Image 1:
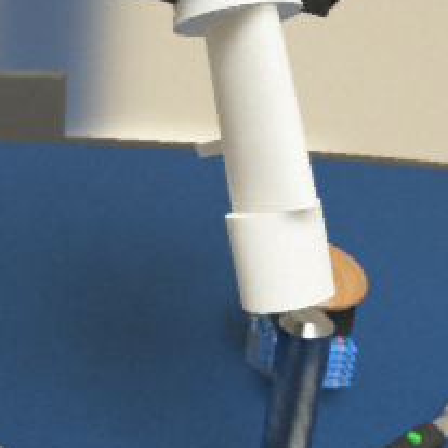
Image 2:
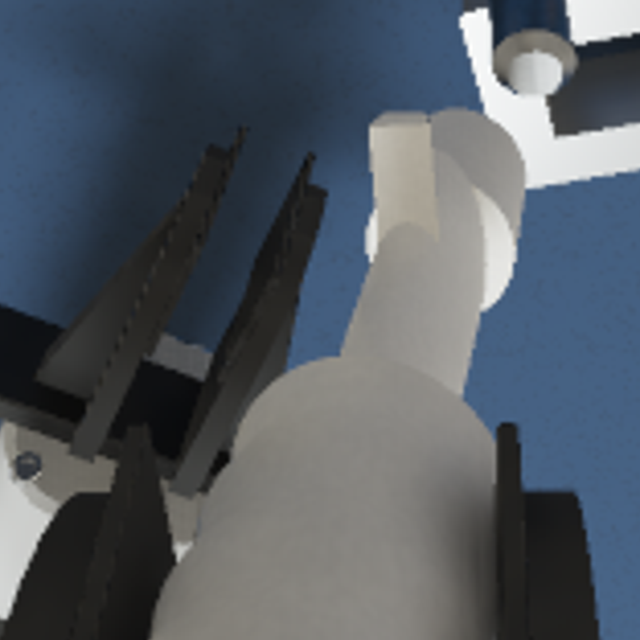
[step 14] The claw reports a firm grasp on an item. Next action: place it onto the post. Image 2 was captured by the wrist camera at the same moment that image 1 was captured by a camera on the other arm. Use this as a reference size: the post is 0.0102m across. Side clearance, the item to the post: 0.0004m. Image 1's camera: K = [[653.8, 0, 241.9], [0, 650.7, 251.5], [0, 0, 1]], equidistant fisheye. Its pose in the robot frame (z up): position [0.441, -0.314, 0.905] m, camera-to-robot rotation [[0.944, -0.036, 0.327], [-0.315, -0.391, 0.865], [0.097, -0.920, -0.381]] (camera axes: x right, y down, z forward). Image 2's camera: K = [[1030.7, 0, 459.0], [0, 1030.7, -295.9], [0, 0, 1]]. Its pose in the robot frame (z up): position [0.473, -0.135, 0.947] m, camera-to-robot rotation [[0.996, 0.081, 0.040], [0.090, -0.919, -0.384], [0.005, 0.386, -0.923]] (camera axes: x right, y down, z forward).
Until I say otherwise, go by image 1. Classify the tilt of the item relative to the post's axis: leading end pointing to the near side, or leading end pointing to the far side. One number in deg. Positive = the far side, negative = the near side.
-12

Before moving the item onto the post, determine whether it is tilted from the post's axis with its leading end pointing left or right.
right

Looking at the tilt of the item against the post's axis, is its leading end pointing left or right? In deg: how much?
right, 18 deg

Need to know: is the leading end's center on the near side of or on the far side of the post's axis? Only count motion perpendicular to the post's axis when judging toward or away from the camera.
near side

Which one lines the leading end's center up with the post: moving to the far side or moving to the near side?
far side

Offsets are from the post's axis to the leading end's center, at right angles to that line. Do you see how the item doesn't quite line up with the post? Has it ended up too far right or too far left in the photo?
It's ended up too far left.

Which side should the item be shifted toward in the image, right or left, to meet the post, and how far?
Right, 4 mm
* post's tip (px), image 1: [308, 315]
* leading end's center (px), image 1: [289, 300]
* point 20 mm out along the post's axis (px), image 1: [324, 210]
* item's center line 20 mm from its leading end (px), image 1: [267, 177]
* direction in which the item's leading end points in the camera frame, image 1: [0.18, 0.97, 0.15]
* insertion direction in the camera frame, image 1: [-0.10, 0.92, 0.38]
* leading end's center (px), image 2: [461, 171]
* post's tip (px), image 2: [534, 74]
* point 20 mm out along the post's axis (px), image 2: [549, 216]
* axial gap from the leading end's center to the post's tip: 8 mm
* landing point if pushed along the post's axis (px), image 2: [461, 121]
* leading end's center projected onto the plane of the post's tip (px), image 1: [283, 341]

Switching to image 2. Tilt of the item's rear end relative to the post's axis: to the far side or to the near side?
near side
